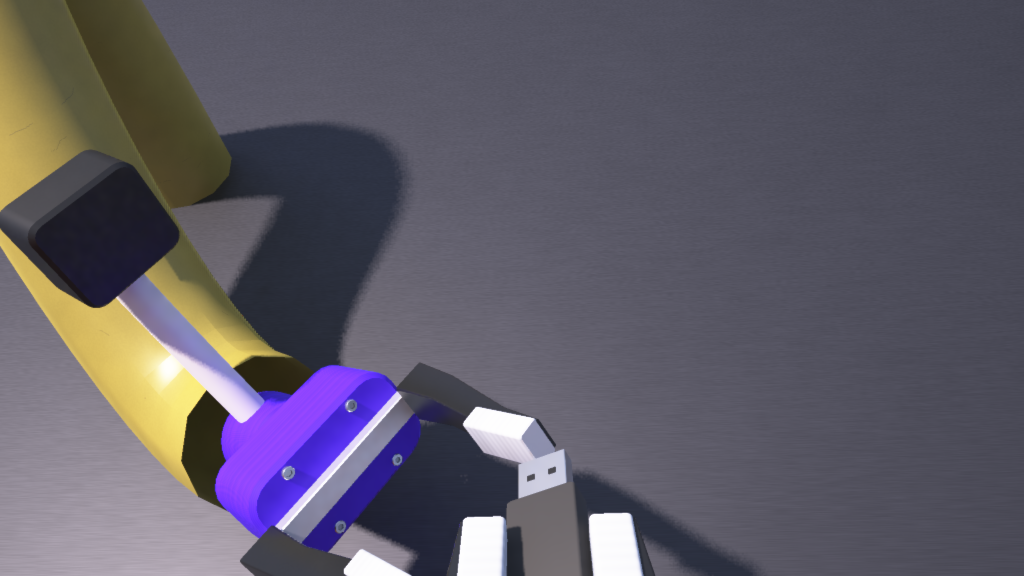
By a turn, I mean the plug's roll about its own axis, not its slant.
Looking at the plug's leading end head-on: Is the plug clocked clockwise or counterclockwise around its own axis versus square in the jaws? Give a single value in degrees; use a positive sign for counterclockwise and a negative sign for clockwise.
-22.9
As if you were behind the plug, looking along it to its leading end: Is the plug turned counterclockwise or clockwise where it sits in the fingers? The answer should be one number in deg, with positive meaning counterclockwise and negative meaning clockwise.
22.9
